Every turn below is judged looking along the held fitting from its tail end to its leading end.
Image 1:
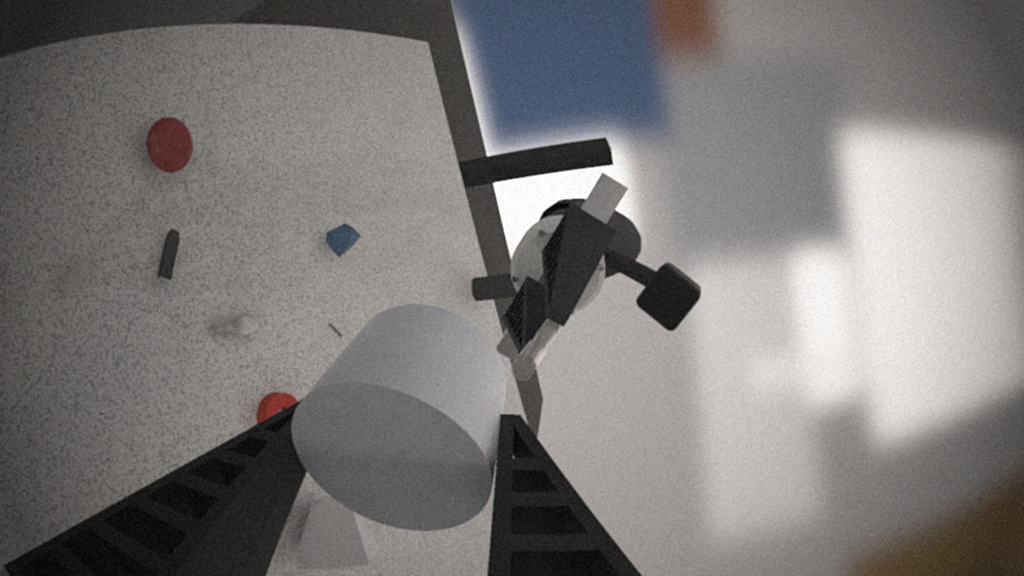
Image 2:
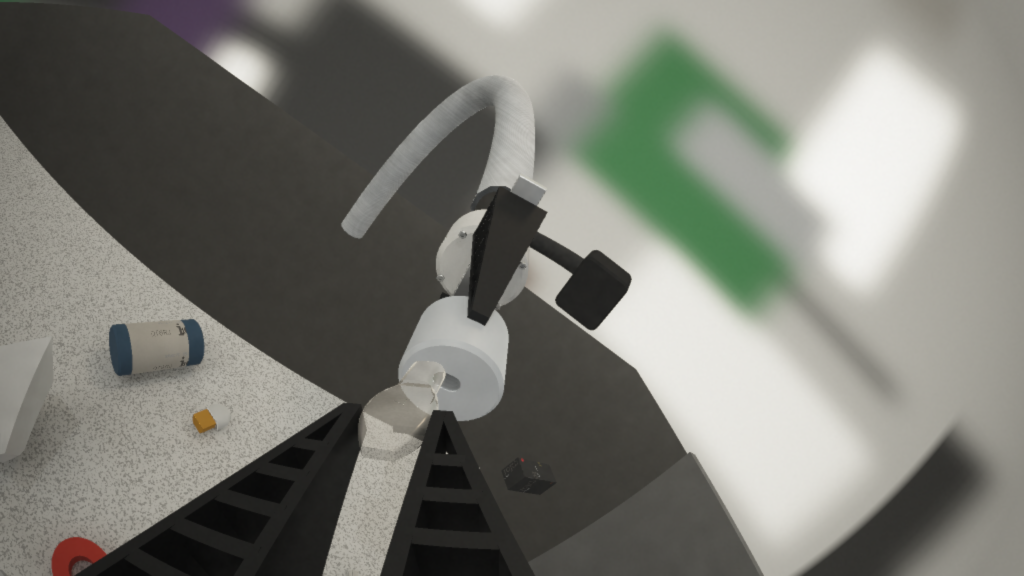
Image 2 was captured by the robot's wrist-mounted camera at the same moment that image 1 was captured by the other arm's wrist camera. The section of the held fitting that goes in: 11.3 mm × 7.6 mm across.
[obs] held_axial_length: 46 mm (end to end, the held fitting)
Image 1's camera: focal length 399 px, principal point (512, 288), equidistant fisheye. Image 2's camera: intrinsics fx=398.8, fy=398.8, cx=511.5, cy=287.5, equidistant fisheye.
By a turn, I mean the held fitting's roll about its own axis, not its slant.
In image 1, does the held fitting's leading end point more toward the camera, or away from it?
toward
